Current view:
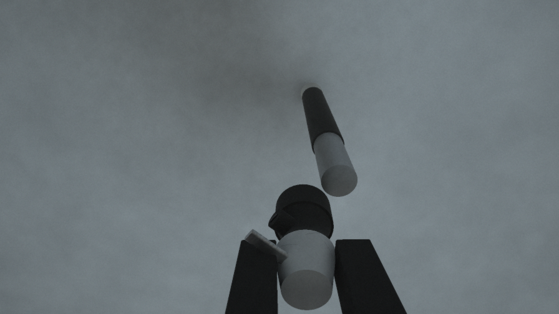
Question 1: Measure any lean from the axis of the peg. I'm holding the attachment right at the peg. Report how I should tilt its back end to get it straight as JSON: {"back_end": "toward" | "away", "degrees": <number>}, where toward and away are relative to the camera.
{"back_end": "away", "degrees": 3}
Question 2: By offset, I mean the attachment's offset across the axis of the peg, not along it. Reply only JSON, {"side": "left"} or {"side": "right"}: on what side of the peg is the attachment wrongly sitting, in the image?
{"side": "left"}
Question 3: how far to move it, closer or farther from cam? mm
closer, 5.6 mm
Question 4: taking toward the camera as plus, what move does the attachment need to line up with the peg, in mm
+5.6 mm
